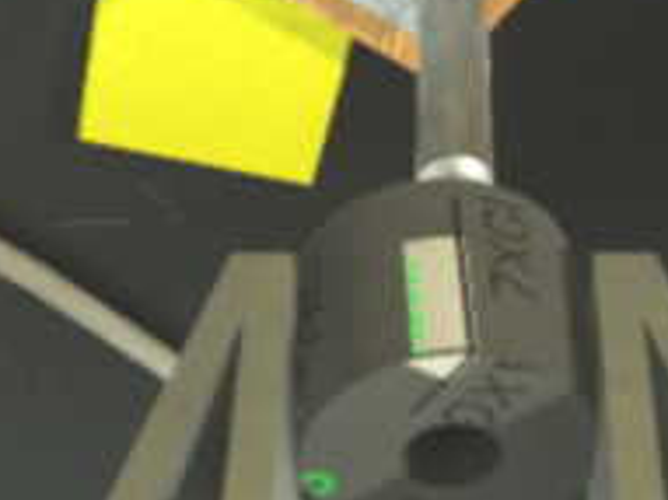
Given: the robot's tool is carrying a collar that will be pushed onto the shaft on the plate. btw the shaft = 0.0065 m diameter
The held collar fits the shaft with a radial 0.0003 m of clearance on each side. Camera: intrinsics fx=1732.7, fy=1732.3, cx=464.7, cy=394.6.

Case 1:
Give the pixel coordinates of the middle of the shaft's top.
[455, 192]

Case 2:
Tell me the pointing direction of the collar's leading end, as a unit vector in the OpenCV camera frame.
[-0.08, -0.76, 0.65]

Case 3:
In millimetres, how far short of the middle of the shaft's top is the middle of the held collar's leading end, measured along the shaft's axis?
17 mm

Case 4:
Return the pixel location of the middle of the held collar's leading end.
[434, 279]

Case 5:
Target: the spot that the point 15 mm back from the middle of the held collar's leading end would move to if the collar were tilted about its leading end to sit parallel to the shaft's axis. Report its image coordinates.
[435, 430]

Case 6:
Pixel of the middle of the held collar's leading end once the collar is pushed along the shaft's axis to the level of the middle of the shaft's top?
[433, 135]

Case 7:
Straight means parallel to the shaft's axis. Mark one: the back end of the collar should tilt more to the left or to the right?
left

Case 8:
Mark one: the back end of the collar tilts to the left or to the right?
right

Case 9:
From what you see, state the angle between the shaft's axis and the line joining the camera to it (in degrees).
42.4°

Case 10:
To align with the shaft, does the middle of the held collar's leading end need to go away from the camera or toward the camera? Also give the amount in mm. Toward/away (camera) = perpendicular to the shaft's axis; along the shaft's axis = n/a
Away, 6 mm

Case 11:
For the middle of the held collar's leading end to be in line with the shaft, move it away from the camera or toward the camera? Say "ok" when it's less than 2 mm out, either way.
Away

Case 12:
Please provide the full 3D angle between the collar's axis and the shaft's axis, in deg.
4.0°
